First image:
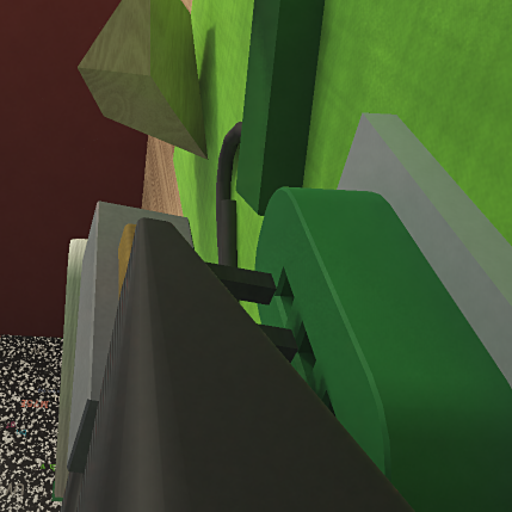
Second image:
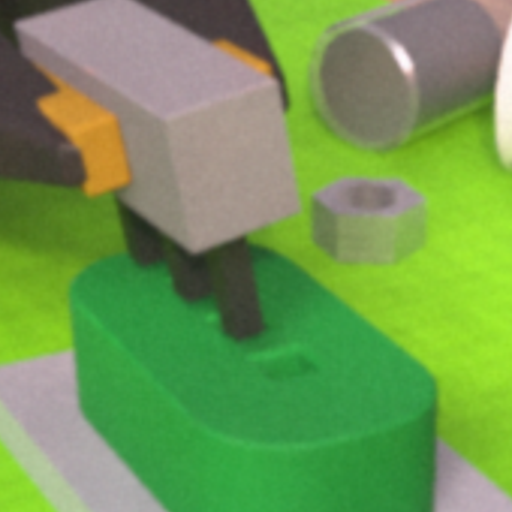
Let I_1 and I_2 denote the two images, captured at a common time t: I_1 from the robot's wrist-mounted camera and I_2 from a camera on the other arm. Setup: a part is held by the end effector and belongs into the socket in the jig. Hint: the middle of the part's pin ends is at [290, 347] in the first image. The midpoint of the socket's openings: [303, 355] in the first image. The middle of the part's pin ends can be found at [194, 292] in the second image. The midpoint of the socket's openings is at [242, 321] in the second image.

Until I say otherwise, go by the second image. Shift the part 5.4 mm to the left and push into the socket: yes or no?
No. That move goes the wrong way. Swing the part's tail end 8° to the right and 4° further from the camera, pivoting on its leading end. Roll it 3° clockwise, as seen from its tail end. Move the part 5.4 mm to the right. Then slide it straight in.
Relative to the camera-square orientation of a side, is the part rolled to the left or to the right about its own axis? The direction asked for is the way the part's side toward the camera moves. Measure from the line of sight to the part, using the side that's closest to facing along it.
Right
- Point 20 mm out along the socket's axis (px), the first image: [172, 349]
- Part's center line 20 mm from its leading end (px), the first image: [155, 325]
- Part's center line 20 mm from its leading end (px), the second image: [159, 136]
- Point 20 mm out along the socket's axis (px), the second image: [236, 162]
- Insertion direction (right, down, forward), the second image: [-0.07, 0.87, 0.50]
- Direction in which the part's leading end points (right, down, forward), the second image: [0.06, 0.81, 0.58]
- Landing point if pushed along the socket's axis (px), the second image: [196, 321]
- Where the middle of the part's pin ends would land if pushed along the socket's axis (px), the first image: [315, 348]
